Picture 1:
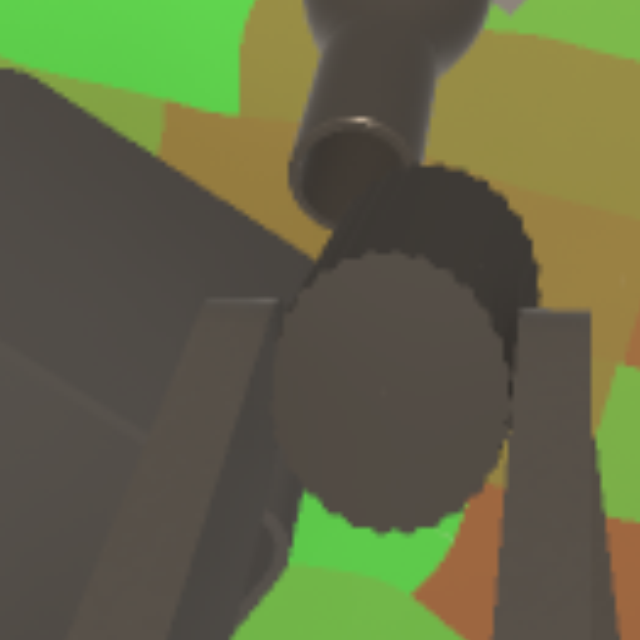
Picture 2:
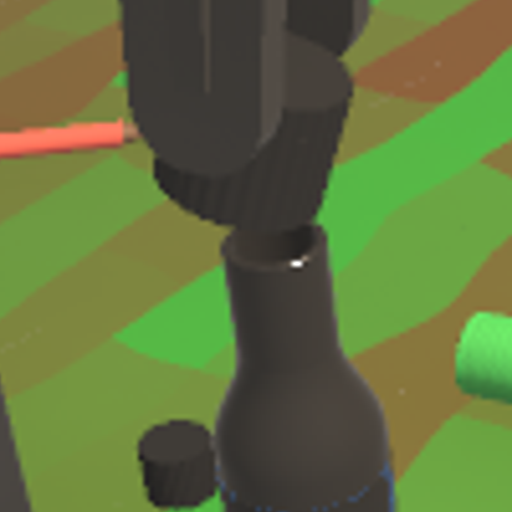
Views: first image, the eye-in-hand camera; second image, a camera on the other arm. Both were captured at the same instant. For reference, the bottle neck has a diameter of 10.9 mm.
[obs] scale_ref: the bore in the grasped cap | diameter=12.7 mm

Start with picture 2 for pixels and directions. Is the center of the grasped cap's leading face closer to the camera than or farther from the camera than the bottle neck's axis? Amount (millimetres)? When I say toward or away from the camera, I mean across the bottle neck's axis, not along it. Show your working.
Picture 2: leading end at [237, 184], bottle neck at [273, 240]
Picture 1: leading end at [432, 284], bottle neck at [353, 178]
Let g be the gap along the axis, d the offset away from picture 2's camera, and s the offset to the right in picture 2
s ≈ -2.7 mm
In picture 2 it looks 5.6 mm out along the axis: 0.87 g + 0.49 d = 5.6
In picture 1 it looks 7.5 mm across the axis (right is positive): -0.77 d - 0.64 s = 7.5
Solving: g = 10.7 mm, d = -7.5 mm
So: 7.5 mm closer

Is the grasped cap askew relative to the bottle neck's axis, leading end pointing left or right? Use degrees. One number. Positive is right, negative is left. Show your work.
Leading end at [237, 184]
10 mm back along its center line: [260, 91]
If it were straight, that would be at [223, 88]
The difference has a component of 36.2 px right
At about 10.9 px/mm, that's 36.2 / 10.9 = 3.3 mm
Its rear end leans asin(3.3 / 10) = 19° that way, so its leading end points left
So: -19

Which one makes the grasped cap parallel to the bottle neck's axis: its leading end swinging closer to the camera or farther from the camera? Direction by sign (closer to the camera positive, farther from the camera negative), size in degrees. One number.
+4
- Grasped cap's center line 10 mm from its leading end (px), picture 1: [399, 364]
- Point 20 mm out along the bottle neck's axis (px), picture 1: [299, 415]
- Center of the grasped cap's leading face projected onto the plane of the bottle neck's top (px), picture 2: [251, 281]
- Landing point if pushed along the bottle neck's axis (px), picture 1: [448, 169]
